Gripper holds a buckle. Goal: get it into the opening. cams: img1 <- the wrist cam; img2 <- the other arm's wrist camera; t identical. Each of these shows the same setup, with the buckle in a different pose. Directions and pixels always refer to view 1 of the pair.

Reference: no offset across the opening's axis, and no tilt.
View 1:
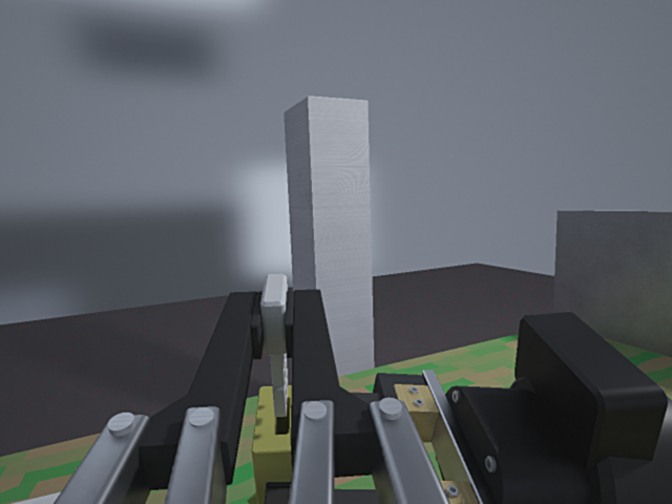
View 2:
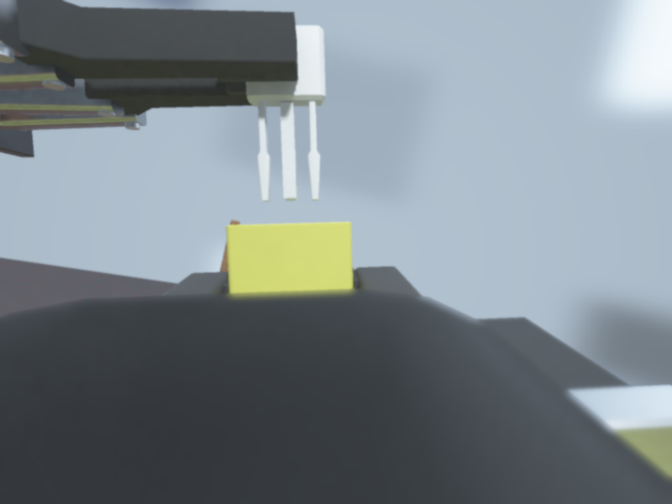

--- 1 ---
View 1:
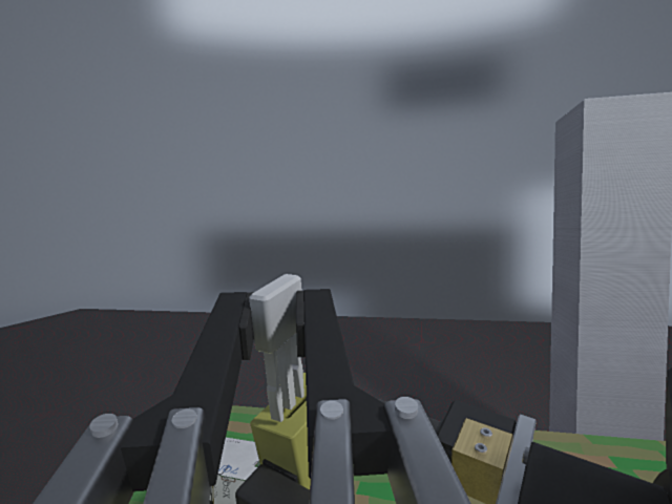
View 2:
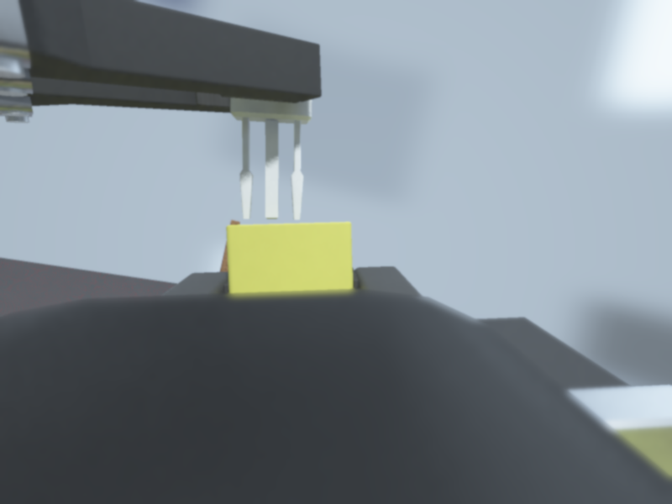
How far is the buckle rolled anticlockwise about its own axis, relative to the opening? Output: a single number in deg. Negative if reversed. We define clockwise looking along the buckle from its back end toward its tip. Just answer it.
+5.9
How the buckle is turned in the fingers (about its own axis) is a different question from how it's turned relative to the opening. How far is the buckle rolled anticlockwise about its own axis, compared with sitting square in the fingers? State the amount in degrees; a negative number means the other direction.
-30.5
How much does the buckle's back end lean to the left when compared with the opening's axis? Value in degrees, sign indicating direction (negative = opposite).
-5.0
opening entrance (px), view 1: (298,401)
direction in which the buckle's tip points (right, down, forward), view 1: [0.05, 0.96, 0.29]

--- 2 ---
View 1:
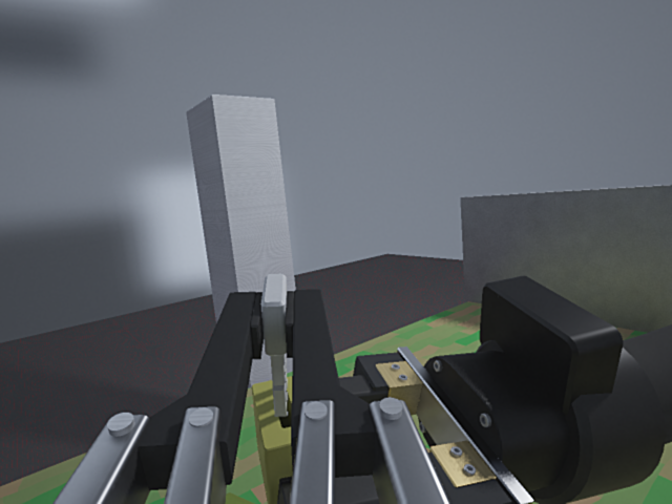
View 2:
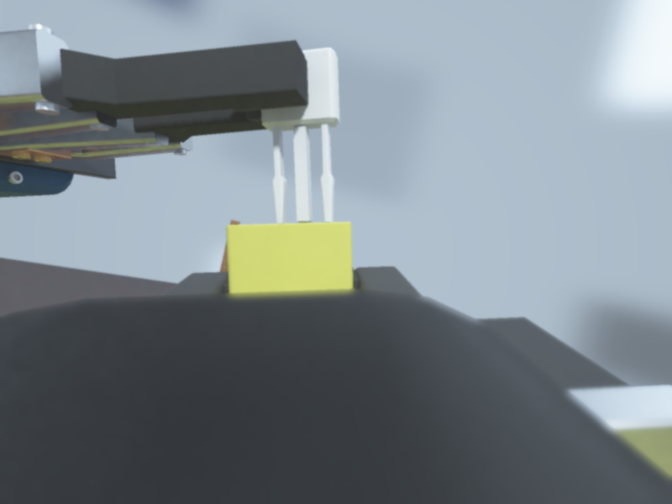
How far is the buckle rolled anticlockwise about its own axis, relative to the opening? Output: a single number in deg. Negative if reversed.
-12.2
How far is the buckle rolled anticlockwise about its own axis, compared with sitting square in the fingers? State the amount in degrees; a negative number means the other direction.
+0.9
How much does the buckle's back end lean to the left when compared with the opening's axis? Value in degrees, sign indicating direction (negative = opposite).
0.0
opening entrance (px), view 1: (284,407)
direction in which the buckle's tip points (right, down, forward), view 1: [0.00, 0.92, 0.39]

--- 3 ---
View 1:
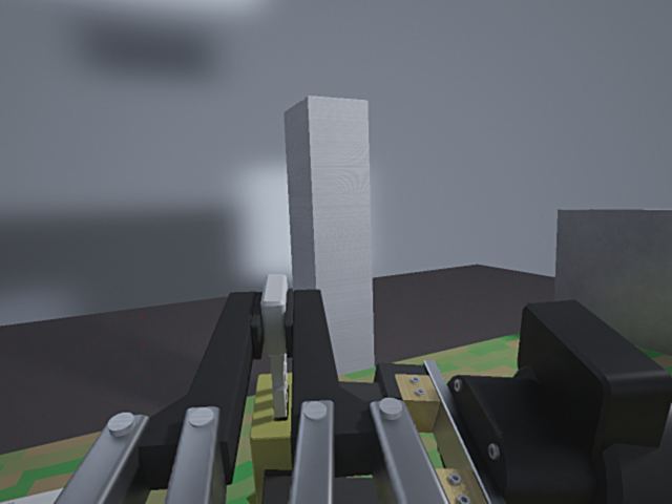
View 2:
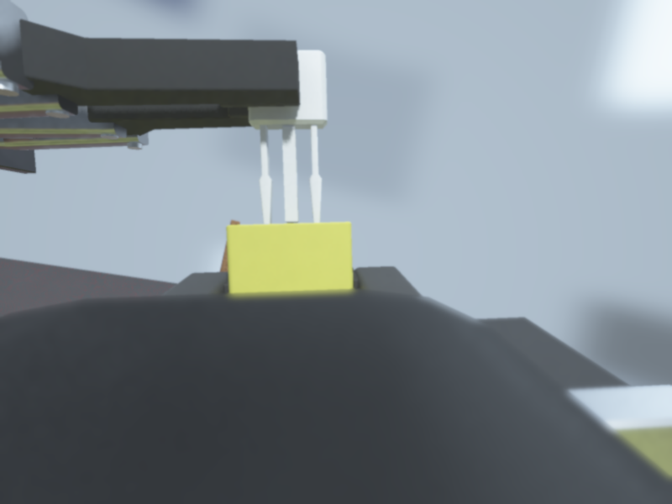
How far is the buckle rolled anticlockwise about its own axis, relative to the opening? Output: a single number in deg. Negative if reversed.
0.0
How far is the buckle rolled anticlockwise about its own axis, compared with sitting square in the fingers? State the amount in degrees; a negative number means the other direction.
0.0
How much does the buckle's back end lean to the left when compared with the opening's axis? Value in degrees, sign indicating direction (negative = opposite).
-0.2
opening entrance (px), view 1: (281,401)
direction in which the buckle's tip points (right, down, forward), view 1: [0.00, 0.92, 0.38]
